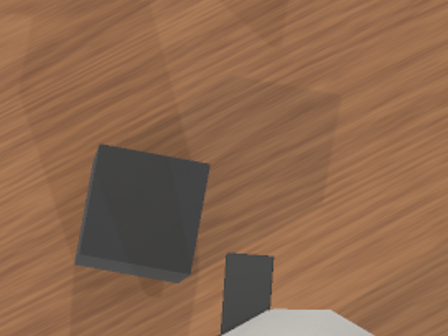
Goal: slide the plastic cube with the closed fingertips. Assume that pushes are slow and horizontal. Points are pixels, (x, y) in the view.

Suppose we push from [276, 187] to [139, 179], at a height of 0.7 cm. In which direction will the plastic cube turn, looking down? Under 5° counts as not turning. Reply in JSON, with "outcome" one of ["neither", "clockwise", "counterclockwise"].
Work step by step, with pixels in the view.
In the view, it goes mostly left.
The center of mass is at [140, 215]. Projected to the push's height, it's at [136, 220].
The push's line passes above the center of mass.
Pushing left, above the center of mass, turns it counterclockwise.
Answer: {"outcome": "counterclockwise"}
